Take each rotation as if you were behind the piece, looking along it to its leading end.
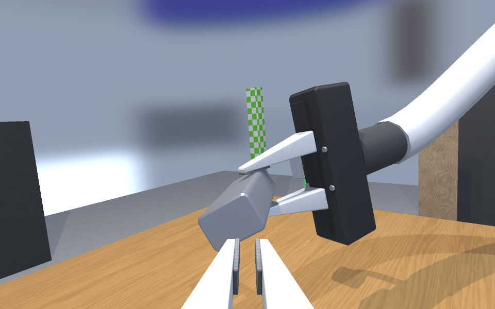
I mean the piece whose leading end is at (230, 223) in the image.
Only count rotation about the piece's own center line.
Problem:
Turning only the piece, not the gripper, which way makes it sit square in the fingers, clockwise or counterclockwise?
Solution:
counterclockwise
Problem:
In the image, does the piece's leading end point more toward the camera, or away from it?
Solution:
toward
